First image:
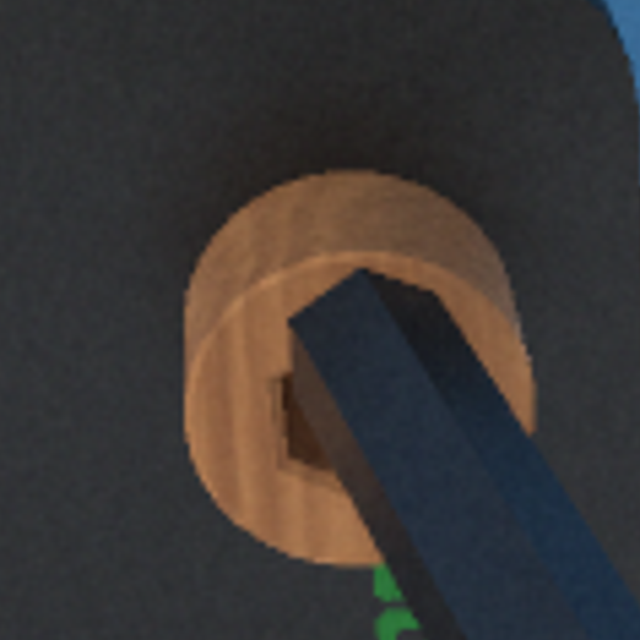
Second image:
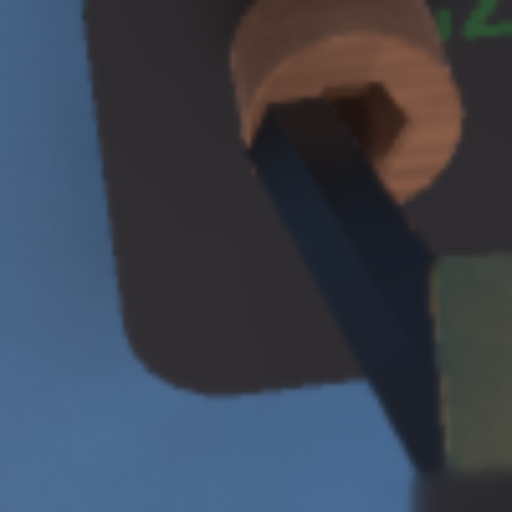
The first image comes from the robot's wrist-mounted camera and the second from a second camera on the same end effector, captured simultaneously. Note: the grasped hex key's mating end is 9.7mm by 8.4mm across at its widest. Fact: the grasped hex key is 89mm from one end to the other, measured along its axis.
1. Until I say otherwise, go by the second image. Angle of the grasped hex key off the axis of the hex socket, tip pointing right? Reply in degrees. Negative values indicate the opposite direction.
-8
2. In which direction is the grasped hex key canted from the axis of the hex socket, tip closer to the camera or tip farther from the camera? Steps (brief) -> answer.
Tip at (297, 140)
30 mm back along its center line: (383, 282)
If it were straight, that would be at (346, 361)
The difference has a component of 59.9 px closer to the camera
At about 9.86 px/mm, that's 59.9 / 9.86 = 6.1 mm
Its back end leans asin(6.1 / 30) = 12° that way, so its tip points farther from the camera
Final answer: farther
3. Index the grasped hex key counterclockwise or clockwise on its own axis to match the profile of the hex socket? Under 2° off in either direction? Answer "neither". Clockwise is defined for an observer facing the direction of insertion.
neither
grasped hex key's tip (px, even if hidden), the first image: (362, 338)
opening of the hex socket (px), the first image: (362, 416)
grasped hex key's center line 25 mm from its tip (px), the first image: (505, 580)
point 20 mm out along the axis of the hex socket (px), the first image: (383, 585)
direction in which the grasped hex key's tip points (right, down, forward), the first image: [-0.42, -0.51, 0.75]
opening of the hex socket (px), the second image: (354, 129)
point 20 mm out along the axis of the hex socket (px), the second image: (391, 267)
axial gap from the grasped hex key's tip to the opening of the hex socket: 1.2 mm
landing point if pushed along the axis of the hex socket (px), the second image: (296, 133)
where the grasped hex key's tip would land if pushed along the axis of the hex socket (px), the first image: (361, 330)
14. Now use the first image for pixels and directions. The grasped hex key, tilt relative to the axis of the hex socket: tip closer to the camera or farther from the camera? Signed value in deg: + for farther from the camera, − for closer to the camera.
-7
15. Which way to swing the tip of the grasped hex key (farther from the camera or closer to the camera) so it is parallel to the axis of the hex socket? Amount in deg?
farther, 7°
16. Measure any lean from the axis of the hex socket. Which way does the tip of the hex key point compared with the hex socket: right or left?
Left
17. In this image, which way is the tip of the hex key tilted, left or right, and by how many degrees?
Left, 13 degrees
